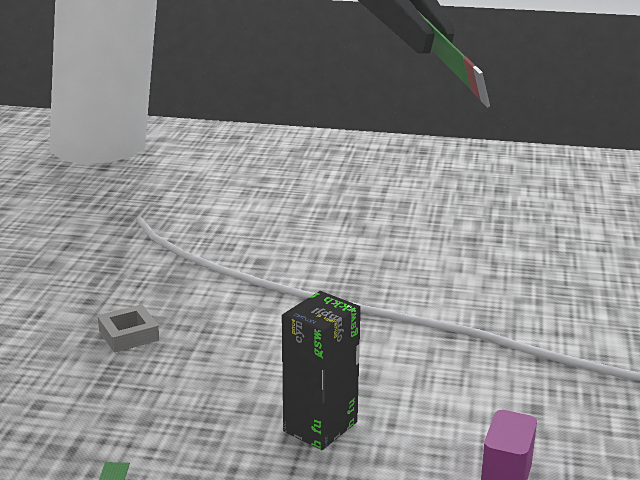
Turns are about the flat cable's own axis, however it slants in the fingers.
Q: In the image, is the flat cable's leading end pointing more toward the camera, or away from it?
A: Toward
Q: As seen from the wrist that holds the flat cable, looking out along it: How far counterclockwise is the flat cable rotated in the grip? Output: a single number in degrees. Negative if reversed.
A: -26
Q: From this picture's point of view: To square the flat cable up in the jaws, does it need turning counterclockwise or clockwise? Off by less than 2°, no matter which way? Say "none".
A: Clockwise
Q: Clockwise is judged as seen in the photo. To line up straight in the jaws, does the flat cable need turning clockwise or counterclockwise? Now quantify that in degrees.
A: Clockwise, 26°
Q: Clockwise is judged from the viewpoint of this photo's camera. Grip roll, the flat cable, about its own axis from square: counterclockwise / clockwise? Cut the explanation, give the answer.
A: Counterclockwise
